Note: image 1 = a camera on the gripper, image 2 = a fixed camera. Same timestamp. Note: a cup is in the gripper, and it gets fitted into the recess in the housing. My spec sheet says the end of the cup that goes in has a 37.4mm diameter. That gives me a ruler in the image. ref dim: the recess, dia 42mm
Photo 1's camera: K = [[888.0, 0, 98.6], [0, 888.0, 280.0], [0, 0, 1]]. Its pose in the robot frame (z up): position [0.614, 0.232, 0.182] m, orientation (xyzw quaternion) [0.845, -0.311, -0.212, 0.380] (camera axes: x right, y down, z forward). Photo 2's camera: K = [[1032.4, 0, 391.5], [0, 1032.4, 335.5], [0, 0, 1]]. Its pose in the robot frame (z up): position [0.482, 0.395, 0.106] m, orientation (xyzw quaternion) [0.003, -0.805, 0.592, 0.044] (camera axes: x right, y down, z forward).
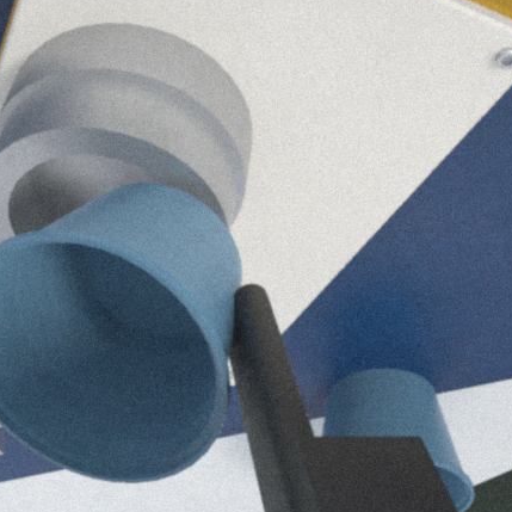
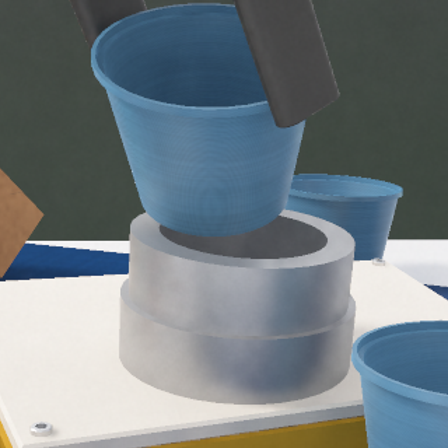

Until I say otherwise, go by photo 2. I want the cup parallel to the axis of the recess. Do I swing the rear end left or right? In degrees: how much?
Right, 4.2 degrees
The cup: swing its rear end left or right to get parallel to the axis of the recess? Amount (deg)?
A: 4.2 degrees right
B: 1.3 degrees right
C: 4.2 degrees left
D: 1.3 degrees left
A
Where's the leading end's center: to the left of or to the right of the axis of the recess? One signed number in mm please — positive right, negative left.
-8.0
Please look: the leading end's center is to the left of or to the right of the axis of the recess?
Left
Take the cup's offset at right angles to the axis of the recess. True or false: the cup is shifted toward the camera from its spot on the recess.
False
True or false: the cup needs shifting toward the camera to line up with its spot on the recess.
True
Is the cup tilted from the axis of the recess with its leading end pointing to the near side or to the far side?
Far side
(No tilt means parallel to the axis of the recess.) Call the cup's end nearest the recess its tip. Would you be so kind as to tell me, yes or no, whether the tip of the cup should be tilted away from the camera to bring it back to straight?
No
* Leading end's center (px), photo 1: (156, 263)
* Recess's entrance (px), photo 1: (100, 228)
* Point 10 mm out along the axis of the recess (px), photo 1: (91, 261)
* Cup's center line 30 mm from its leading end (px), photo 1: (102, 339)
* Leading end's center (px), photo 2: (215, 193)
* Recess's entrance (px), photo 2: (244, 232)
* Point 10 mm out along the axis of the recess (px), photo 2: (247, 193)
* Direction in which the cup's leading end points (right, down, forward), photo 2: [-0.08, 0.75, 0.66]
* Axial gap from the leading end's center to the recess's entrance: 6.6 mm
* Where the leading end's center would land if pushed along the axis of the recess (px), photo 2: (213, 218)
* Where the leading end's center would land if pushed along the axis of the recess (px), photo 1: (161, 241)
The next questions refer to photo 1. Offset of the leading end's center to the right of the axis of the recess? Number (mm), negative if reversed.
13.6
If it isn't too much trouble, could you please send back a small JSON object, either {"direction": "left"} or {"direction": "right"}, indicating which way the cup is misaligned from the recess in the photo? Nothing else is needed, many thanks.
{"direction": "right"}
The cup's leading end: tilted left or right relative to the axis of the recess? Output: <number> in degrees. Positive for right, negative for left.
13.9
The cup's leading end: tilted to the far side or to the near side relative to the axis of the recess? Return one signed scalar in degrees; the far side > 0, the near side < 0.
14.6
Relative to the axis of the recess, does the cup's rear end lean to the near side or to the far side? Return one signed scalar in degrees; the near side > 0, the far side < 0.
14.6
